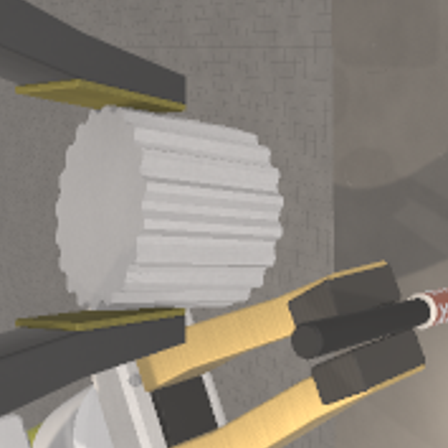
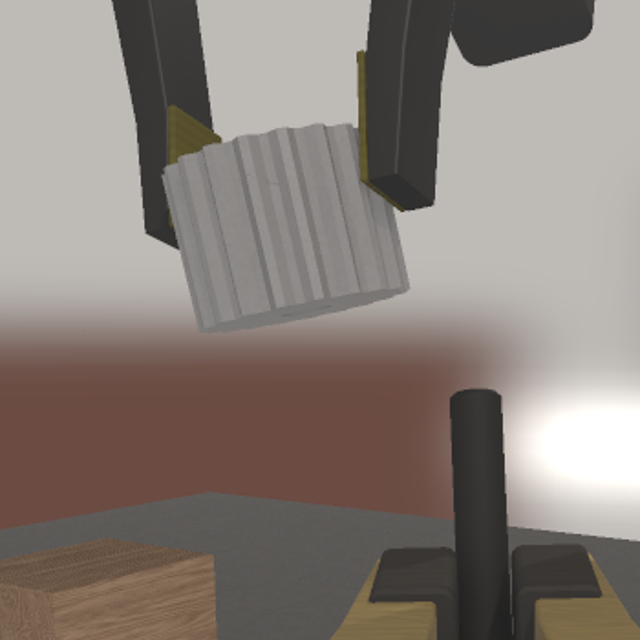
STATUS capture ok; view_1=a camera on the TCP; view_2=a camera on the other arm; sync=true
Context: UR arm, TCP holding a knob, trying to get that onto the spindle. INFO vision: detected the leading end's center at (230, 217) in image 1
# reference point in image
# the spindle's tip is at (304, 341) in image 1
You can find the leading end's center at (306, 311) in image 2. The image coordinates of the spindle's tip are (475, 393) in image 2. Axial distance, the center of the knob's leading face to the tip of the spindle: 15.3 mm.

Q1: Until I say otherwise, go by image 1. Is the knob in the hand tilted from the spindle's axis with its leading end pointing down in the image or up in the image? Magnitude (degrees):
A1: down, 5°
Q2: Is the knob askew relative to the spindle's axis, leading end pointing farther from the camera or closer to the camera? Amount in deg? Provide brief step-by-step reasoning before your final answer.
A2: If it were straight, the knob would be seen about 41° from end-on
It's seen about 58° from end-on
Its tail end leans 58 - 41 = 17° farther from the camera, so its leading end points closer to the camera
So: closer, 17°
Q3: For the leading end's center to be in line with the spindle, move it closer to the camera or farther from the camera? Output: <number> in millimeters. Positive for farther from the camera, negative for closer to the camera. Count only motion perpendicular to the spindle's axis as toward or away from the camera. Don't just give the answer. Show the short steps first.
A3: Image 1: leading end at (230, 217), spindle at (304, 341)
Image 2: leading end at (306, 311), spindle at (475, 393)
Let g be the gap along the axis, d the offset away from image 1's camera, and s the offset downward in image 1
s ≈ -25.9 mm
In image 1 it looks 8.2 mm out along the axis: 0.59 g + 0.8 d + 0.13 s = 8.2
In image 2 it looks 13.9 mm out along the axis: 0.97 g + 0.22 d + 0.06 s = 13.9
Solving: g = 15.2 mm, d = 3.3 mm
So: -3.3
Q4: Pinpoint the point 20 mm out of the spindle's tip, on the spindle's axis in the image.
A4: (238, 358)
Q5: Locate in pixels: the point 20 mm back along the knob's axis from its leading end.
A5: (120, 208)
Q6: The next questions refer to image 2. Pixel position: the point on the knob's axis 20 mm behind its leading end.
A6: (276, 181)
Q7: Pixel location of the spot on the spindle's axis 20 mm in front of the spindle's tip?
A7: (469, 264)
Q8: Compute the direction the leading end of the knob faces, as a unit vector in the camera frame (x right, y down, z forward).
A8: [0.21, 0.97, 0.13]
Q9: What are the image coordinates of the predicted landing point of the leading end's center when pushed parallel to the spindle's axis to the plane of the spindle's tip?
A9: (308, 407)
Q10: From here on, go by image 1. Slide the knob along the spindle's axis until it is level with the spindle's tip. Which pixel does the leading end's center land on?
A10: (280, 219)
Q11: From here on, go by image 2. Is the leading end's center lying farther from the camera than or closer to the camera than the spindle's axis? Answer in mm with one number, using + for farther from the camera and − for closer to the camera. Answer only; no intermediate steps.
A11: 6.2
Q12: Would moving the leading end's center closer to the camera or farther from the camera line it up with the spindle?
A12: closer
